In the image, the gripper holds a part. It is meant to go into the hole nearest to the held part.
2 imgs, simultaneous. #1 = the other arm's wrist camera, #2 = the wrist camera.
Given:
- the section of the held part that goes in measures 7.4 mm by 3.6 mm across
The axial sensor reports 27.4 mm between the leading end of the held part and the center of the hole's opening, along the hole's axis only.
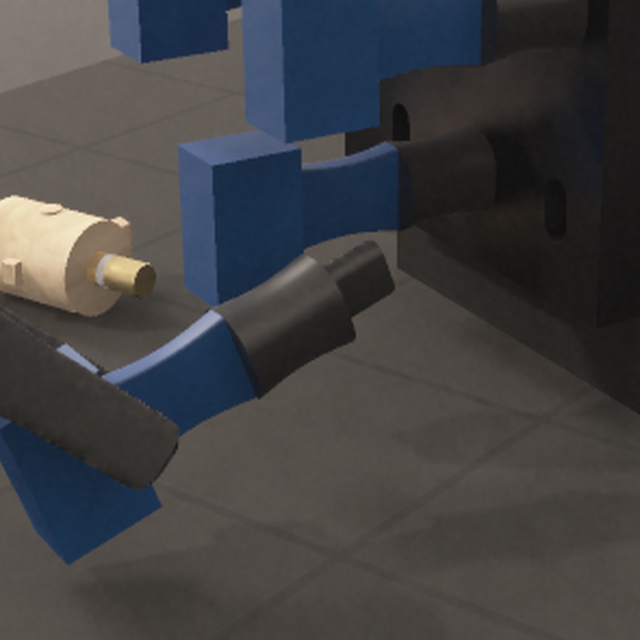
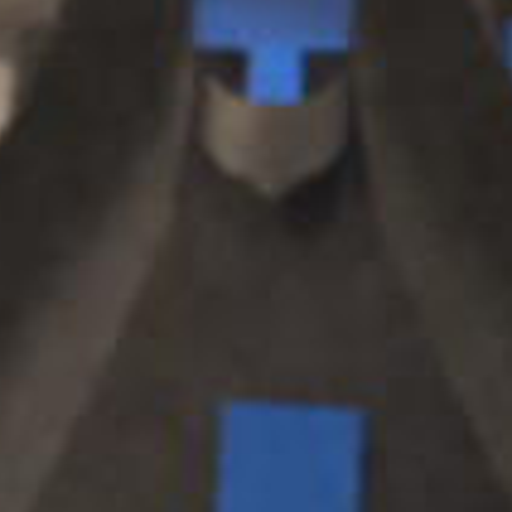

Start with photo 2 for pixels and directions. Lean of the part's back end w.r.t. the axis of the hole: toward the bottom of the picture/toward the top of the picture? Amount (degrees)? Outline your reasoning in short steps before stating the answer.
Leading end at [274, 150]
20 mm back along its center line: [274, 30]
If it were straight, that would be at [269, 121]
The difference has a component of 93.0 px toward the top of the picture
At about 14.89 px/mm, that's 93.0 / 14.89 = 6.2 mm
Its back end leans asin(6.2 / 20) = 18° that way, so its leading end points toward the bottom of the picture
Final answer: Up, 18 degrees
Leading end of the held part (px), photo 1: [381, 265]
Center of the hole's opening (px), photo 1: [555, 210]
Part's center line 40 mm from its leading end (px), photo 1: [89, 440]
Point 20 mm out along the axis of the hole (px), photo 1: [422, 241]
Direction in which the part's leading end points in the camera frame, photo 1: [0.79, -0.49, 0.38]
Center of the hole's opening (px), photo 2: [310, 192]
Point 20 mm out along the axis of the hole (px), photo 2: [309, 170]
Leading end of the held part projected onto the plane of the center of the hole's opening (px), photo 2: [280, 182]
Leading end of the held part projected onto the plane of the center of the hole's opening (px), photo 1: [567, 221]
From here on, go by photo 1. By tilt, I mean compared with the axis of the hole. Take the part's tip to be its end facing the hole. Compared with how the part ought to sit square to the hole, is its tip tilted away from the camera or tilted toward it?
Toward it
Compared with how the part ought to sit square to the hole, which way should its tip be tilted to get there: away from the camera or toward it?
Away from the camera
